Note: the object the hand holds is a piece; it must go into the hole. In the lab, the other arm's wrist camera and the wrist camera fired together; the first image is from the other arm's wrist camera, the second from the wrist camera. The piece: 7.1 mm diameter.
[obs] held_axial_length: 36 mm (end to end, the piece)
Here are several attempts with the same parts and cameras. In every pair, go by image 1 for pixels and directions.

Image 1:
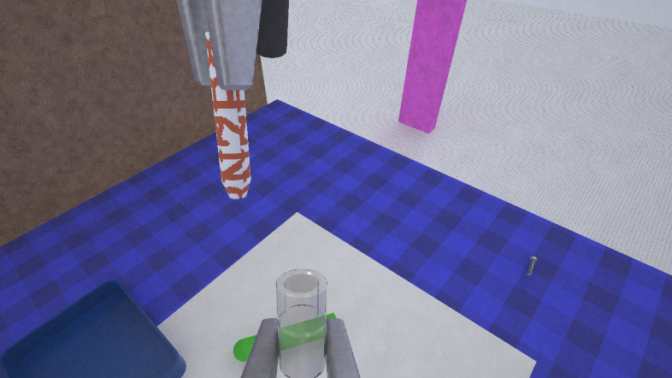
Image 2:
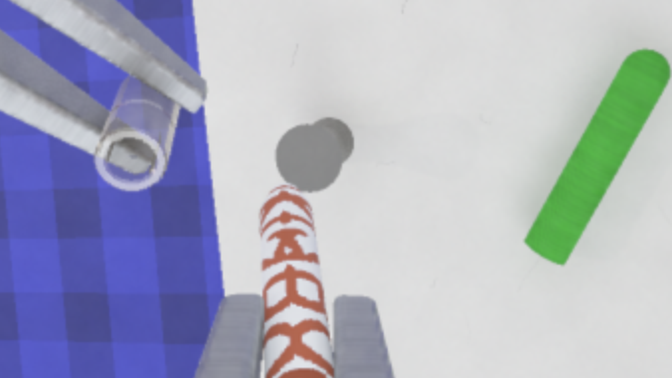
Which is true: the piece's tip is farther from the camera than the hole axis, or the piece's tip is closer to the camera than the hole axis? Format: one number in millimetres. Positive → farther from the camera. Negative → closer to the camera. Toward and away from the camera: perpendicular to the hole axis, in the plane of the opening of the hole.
19.0

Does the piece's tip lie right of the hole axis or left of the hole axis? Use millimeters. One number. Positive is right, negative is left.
-13.7

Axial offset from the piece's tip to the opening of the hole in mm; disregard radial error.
13.8 mm

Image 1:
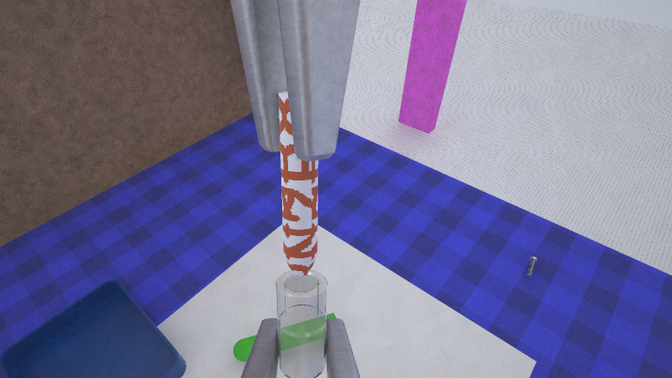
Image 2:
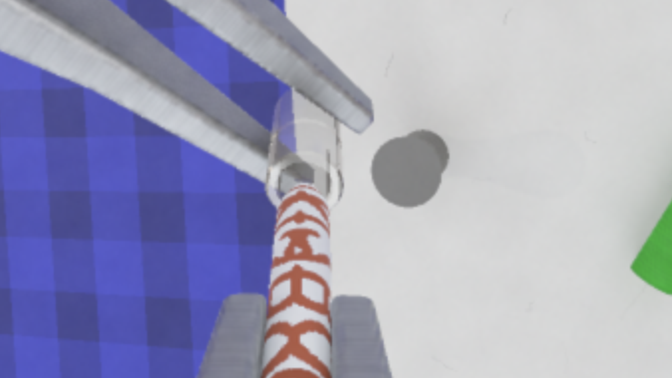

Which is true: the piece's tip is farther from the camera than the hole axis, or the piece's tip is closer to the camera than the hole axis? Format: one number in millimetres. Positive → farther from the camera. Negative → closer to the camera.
0.0

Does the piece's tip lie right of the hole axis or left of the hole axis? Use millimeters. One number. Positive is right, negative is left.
-0.1

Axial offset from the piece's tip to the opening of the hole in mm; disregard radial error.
2.5 mm

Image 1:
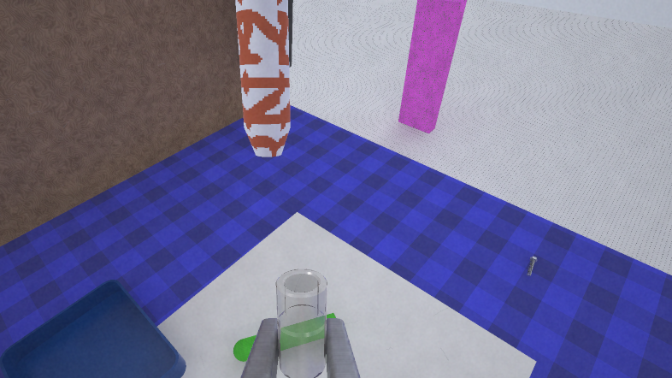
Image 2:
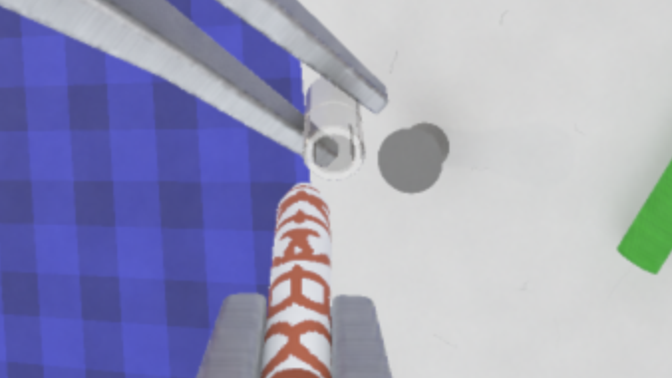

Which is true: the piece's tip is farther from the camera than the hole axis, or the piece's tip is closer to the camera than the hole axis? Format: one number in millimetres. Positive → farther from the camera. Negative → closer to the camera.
-9.5

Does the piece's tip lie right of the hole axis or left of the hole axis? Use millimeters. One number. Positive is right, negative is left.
-5.4

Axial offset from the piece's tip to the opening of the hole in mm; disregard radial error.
29.6 mm

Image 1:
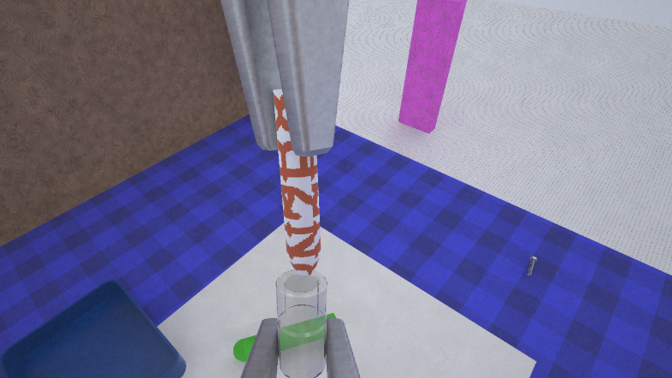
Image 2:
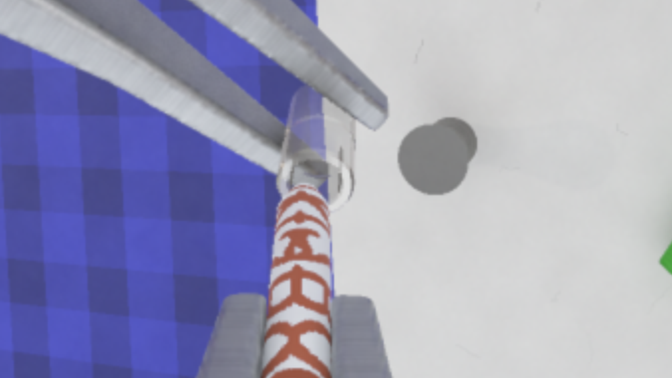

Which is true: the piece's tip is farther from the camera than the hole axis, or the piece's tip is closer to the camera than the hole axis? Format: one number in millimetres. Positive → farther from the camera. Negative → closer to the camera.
-1.1

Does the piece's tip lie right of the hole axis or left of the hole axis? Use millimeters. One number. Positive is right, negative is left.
0.8

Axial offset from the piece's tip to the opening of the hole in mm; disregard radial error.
3.2 mm

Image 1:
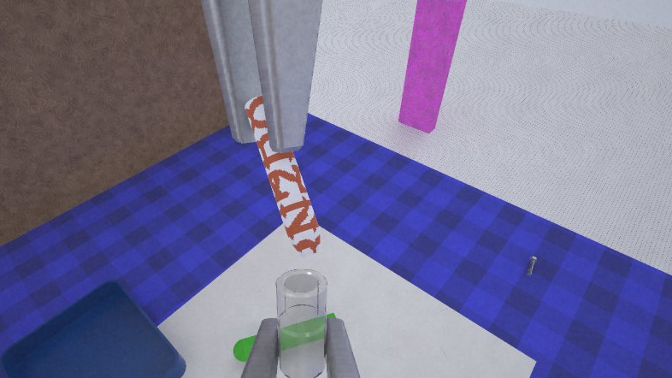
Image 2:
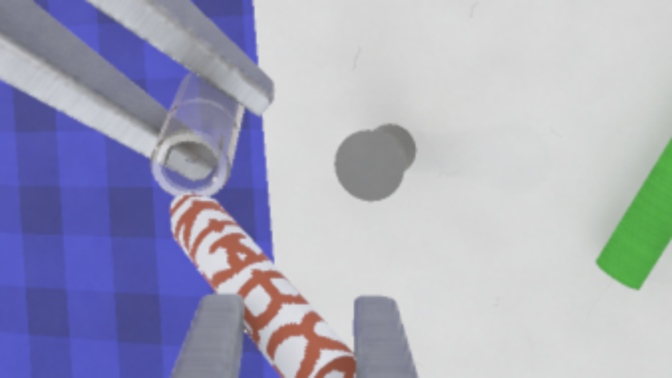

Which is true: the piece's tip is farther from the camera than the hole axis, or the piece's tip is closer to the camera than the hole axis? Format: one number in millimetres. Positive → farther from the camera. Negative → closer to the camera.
1.7

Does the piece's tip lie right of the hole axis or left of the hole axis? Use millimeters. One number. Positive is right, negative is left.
2.1

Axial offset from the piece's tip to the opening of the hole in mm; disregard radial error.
5.6 mm

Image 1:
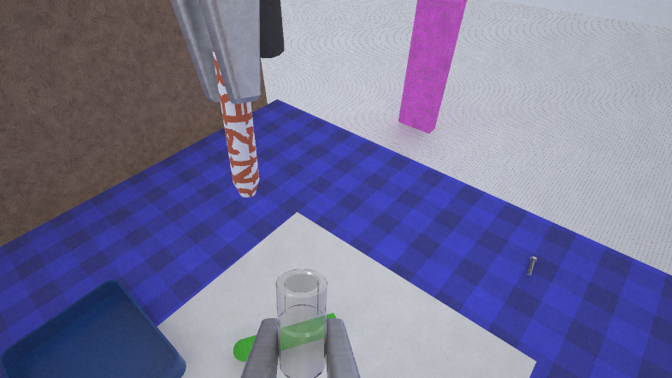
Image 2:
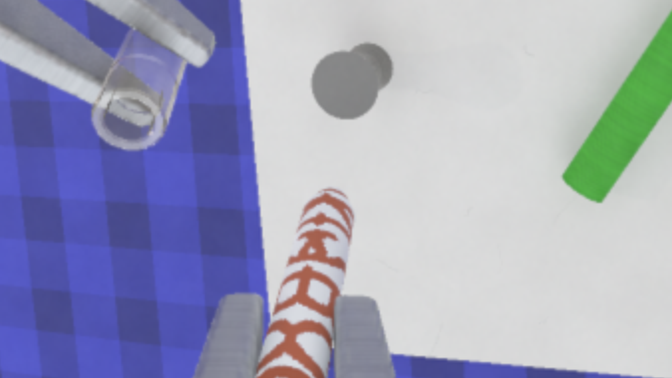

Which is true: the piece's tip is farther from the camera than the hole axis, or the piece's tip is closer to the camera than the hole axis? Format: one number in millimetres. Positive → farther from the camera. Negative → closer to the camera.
28.4

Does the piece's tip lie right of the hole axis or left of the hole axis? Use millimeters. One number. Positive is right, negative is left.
-12.0

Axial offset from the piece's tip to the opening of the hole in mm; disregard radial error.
11.4 mm
